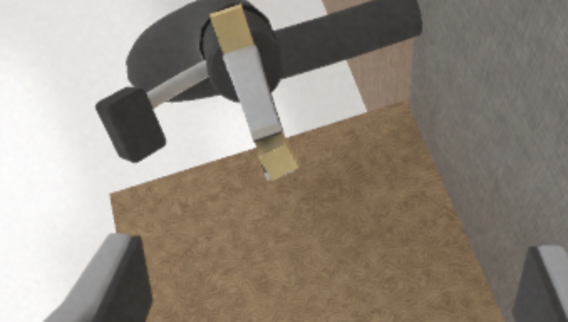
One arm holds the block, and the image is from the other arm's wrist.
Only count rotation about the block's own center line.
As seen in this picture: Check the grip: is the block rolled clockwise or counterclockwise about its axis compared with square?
Counterclockwise
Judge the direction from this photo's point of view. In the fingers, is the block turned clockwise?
No
